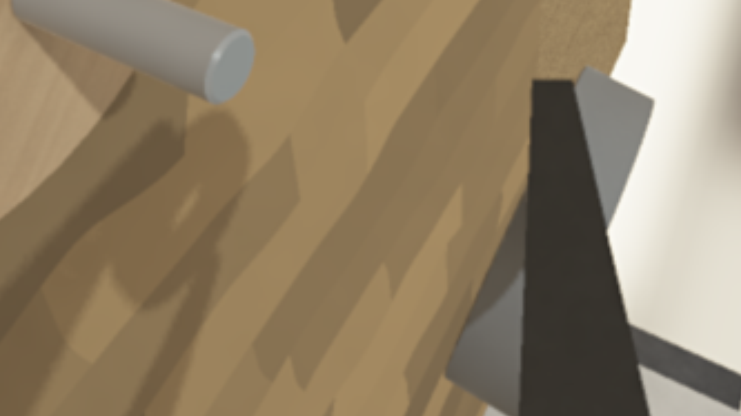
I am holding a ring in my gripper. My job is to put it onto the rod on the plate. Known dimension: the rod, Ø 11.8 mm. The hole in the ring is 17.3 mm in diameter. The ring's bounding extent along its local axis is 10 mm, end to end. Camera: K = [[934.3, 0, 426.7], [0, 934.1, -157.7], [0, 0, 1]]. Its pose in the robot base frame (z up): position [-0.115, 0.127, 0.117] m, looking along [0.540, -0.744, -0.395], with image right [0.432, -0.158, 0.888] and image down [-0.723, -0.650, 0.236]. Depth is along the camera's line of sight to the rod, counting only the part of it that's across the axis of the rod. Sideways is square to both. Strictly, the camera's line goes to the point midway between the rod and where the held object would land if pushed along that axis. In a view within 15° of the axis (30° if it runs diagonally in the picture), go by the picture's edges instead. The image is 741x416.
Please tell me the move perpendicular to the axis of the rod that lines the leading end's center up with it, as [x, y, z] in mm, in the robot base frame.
[3.7, -1.2, 0.0]
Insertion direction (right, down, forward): [-0.89, -0.24, 0.40]
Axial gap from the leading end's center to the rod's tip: 48 mm
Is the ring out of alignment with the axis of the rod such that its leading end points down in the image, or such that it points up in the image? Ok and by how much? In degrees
6.0° up
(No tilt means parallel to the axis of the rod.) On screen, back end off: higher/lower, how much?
Lower, 6.0°
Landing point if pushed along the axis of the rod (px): (217, 85)
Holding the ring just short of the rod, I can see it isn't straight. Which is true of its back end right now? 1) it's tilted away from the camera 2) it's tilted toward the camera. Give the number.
1
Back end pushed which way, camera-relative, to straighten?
Toward the camera.
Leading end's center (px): (517, 212)
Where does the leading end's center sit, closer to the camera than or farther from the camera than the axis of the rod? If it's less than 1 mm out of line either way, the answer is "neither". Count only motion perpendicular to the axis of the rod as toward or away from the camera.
Closer
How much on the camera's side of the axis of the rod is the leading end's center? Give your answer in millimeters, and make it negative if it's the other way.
2
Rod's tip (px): (233, 68)
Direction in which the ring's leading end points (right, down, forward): [-0.88, -0.39, 0.27]
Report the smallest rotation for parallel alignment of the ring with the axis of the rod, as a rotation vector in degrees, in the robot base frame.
[-11, 3, 0]
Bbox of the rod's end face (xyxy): [212, 35, 254, 101]
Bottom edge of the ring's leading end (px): (444, 374)
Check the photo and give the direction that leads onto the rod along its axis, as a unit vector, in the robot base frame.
[0.00, 0.00, -1.00]
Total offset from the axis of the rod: 4 mm
